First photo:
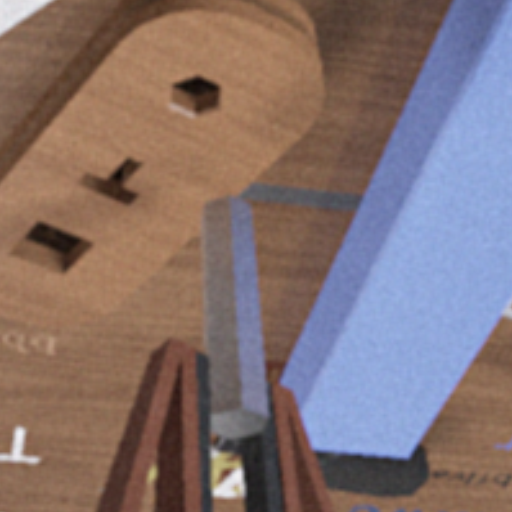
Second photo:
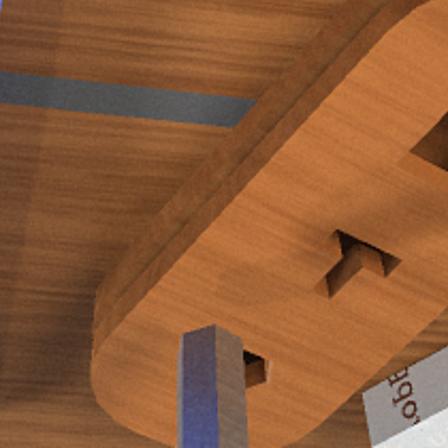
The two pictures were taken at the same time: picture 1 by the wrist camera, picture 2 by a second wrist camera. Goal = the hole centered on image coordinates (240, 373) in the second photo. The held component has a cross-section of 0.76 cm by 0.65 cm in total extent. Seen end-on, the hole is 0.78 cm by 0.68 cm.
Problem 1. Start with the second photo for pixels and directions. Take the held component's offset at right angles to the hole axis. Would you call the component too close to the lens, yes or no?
Yes
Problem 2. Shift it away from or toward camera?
Away
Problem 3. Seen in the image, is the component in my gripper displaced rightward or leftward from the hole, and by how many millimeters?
Leftward, 3.3 mm
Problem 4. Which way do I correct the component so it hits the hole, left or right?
right
